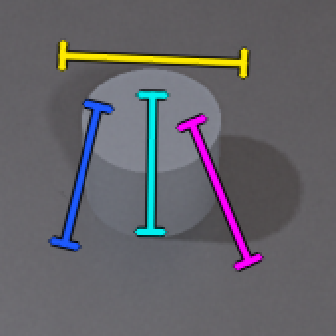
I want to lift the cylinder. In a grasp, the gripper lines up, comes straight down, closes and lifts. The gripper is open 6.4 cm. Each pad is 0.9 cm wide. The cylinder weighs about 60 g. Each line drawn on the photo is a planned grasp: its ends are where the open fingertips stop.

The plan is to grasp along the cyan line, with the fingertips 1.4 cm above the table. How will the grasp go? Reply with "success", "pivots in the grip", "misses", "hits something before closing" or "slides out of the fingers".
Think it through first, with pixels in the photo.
Open fingertips: (150, 231) and (152, 95)
Way in: clear.
The fingers overlap it by 2.3 cm from their tips.
Width at the pads: 4.8 cm
Once gripped, the pads press on it head-on.
Weight: about 60 g
Center of mass: (151, 152), 0.1 cm horizontally from the middle of where it's gripped
The pads can hold that.
Answer: success
